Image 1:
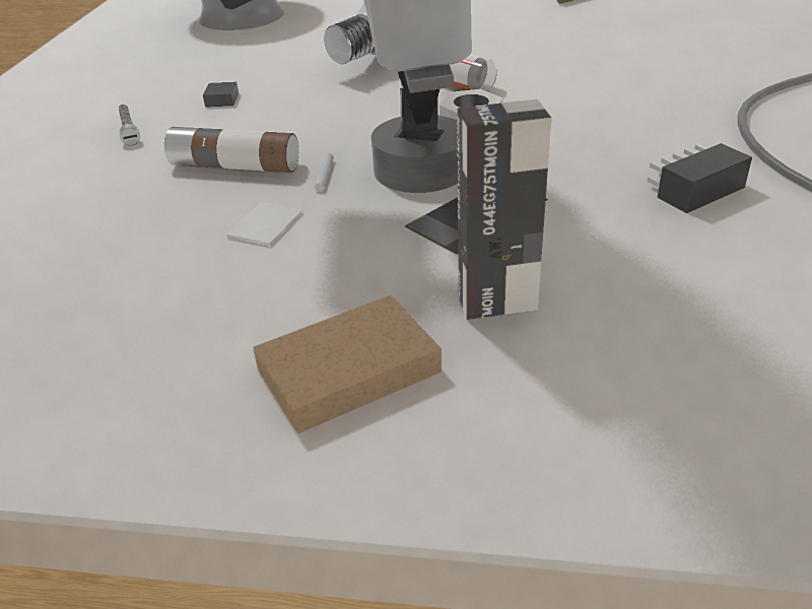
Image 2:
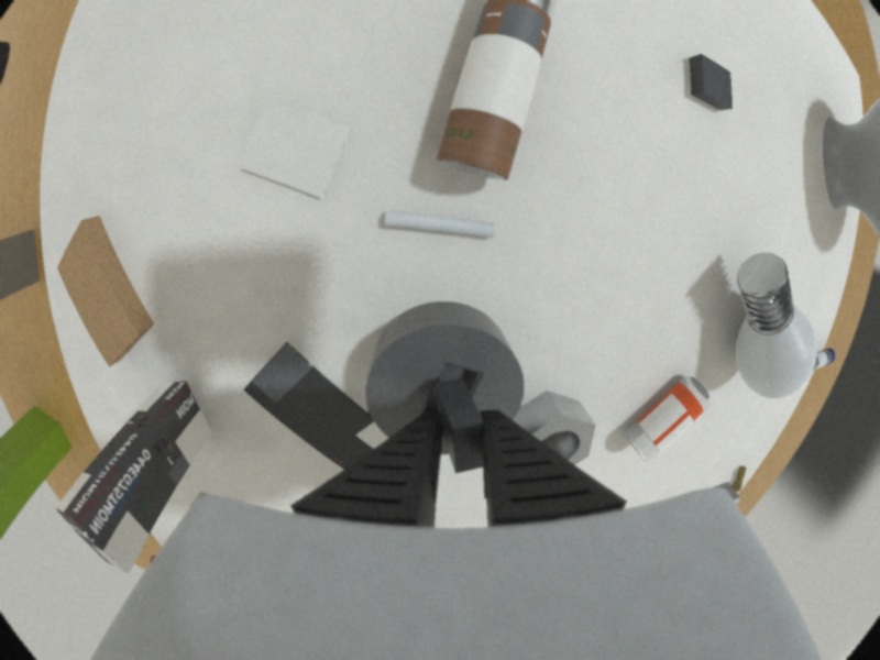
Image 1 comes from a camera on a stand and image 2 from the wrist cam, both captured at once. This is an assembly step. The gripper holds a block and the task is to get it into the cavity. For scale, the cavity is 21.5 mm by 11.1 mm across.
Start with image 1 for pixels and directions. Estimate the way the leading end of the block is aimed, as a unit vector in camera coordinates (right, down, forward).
[0.01, 0.87, 0.49]
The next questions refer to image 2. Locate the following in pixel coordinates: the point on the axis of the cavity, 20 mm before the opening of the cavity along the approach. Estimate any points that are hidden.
[456, 440]
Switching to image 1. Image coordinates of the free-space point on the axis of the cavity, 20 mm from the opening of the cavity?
[417, 97]
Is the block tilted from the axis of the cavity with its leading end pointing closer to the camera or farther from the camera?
Closer
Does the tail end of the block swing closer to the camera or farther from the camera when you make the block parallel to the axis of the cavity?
Closer
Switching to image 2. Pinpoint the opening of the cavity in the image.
[450, 397]
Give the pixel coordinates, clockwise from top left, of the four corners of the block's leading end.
[435, 382], [462, 377], [464, 422], [440, 427]
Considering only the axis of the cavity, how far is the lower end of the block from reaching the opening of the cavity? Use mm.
2.9 mm
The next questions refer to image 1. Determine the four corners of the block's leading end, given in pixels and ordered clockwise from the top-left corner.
[400, 127], [435, 125], [437, 129], [402, 131]
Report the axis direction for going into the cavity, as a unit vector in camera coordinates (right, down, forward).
[0.05, 0.79, 0.61]
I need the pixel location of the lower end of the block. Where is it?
[418, 128]
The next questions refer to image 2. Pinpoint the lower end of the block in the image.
[450, 403]
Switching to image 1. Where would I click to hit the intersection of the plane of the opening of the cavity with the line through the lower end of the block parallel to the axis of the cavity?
[419, 133]
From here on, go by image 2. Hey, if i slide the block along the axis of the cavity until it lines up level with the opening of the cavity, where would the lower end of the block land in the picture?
[449, 397]
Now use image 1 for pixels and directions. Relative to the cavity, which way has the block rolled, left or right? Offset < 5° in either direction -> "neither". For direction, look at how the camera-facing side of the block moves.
Right
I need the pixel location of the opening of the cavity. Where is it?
[419, 133]
